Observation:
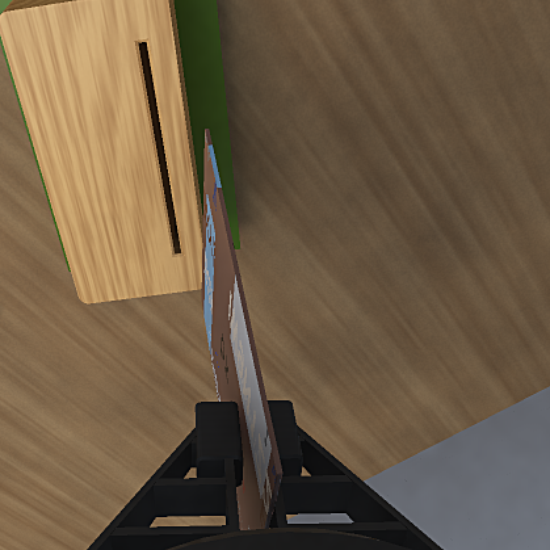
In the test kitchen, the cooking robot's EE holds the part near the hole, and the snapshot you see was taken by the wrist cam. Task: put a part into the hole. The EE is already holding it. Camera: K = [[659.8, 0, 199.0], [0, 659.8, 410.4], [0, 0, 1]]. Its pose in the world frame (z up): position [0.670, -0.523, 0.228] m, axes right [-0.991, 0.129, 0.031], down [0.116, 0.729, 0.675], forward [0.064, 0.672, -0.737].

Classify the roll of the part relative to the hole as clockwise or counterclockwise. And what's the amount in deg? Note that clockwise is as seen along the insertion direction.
7° clockwise

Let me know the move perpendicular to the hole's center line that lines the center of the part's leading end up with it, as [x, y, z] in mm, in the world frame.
[9.0, -11.7, 0.0]

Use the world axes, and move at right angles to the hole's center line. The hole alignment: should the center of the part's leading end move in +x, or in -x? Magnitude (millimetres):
9.0 mm +x

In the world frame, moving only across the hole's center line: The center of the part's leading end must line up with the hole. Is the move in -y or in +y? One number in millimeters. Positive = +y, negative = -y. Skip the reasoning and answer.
-11.7

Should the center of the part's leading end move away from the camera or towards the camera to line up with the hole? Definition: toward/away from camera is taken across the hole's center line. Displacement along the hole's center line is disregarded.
towards

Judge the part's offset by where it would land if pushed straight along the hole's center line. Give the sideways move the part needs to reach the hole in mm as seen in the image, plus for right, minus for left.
-10.4 mm

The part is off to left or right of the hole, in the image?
Right

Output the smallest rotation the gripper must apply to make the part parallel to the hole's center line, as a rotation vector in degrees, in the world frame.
[14, 3, 0]

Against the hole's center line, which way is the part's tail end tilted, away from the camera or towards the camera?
away

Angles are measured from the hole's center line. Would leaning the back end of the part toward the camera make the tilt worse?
No

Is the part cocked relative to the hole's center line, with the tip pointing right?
no

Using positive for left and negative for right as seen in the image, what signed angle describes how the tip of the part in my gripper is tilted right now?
5°

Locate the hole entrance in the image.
(162, 160)

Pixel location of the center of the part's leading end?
(204, 225)

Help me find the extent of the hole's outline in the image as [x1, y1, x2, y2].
[138, 44, 181, 253]

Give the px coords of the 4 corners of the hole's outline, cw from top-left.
(138, 45), (146, 44), (181, 253), (174, 253)

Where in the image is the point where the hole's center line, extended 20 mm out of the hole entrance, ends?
(161, 193)

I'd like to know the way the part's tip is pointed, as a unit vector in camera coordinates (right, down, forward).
[-0.12, -0.83, 0.55]

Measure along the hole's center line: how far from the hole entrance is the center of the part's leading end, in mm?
15.6 mm

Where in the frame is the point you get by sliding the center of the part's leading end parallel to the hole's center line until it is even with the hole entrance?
(202, 198)

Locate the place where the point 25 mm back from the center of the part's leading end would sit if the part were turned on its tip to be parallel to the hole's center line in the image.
(208, 277)
